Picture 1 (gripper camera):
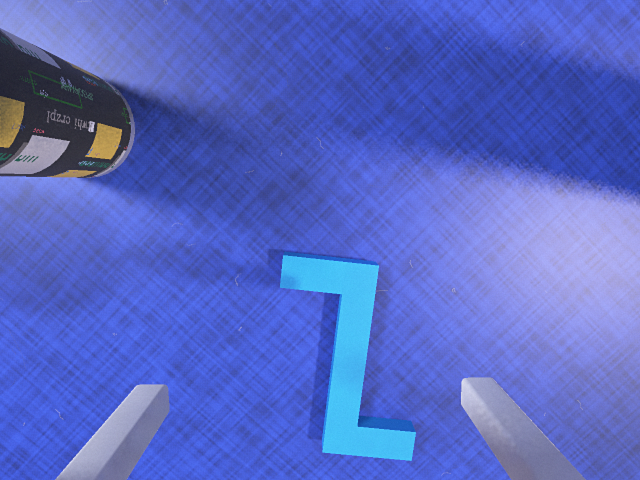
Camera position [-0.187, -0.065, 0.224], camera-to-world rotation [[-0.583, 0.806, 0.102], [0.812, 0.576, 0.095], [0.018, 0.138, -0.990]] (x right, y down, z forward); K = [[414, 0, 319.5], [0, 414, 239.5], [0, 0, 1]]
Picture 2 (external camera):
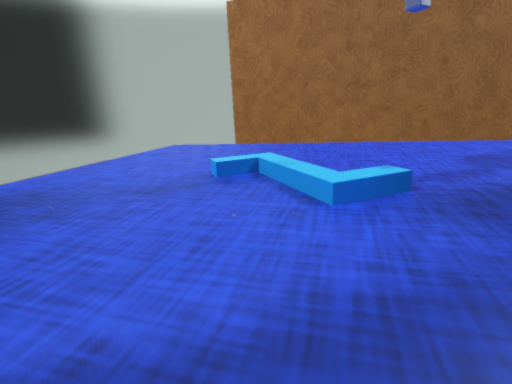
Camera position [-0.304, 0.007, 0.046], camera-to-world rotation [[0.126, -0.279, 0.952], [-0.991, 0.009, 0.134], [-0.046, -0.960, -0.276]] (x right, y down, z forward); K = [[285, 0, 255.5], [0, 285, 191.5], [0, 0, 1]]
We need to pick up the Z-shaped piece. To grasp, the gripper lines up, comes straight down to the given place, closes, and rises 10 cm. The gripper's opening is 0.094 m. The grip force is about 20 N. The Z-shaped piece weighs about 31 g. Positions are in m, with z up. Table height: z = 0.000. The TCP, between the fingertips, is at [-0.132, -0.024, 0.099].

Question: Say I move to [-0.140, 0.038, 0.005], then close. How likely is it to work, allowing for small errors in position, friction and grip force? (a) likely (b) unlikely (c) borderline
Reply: c

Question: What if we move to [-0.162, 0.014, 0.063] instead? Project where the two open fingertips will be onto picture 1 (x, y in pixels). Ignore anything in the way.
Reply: [318, 347] and [547, 342]

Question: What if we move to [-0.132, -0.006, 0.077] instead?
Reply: [230, 394] and [477, 389]

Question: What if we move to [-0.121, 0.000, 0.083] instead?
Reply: [224, 435] and [479, 429]

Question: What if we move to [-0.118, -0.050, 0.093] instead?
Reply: [88, 379] and [369, 373]

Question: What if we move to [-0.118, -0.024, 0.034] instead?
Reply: [199, 350] and [394, 346]

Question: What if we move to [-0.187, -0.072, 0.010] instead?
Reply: [209, 173] and [393, 171]

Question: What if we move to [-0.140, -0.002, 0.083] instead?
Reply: [249, 390] and [506, 385]
